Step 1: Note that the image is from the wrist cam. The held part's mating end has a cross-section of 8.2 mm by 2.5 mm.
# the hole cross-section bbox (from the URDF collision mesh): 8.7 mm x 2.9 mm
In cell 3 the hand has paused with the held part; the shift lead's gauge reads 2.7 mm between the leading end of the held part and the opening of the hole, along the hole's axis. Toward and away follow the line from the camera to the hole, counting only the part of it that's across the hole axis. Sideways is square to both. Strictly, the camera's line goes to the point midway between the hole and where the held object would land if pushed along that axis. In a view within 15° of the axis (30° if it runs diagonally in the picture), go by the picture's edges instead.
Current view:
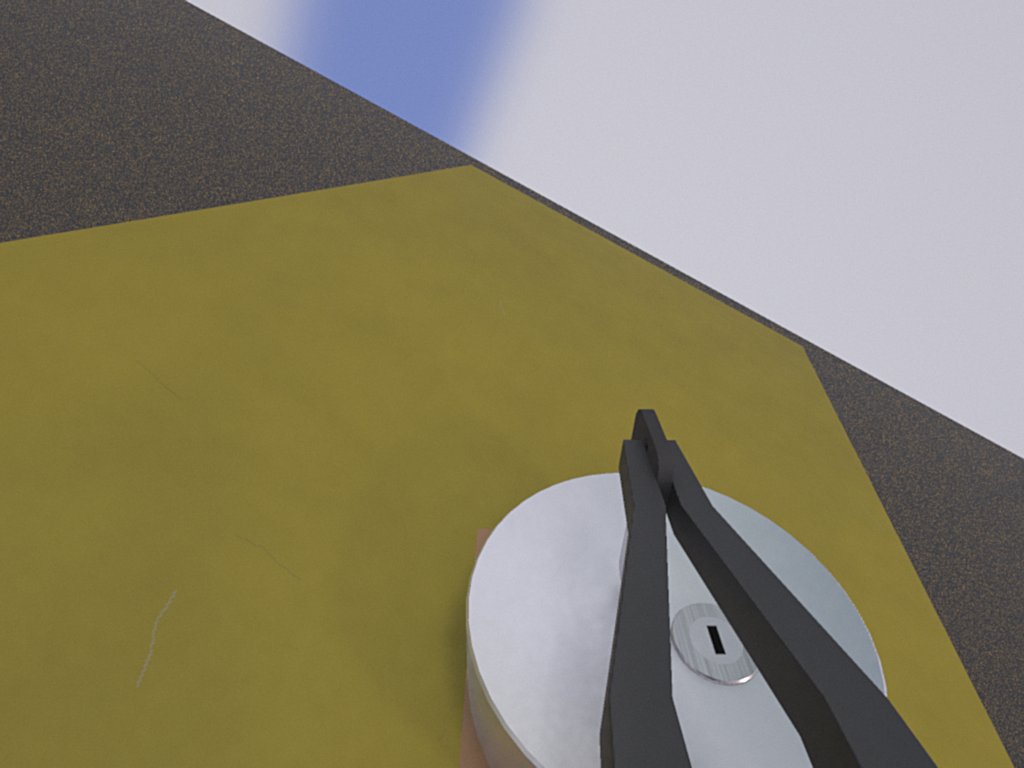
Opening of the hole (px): (715, 639)
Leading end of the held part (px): (624, 578)
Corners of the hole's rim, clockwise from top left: (706, 625), (716, 625), (726, 654), (715, 654)
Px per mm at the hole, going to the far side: 3.0
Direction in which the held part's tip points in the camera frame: [-0.02, 0.84, 0.54]
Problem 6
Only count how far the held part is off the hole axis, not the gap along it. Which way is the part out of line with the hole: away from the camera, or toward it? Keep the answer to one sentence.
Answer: It is out of line away from the camera.
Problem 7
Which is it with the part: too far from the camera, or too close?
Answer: Too far from the camera, 5.5 mm.
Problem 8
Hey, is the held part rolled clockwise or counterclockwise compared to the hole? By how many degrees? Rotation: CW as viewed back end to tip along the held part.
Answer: Counterclockwise, 1°
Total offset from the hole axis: 28.9 mm
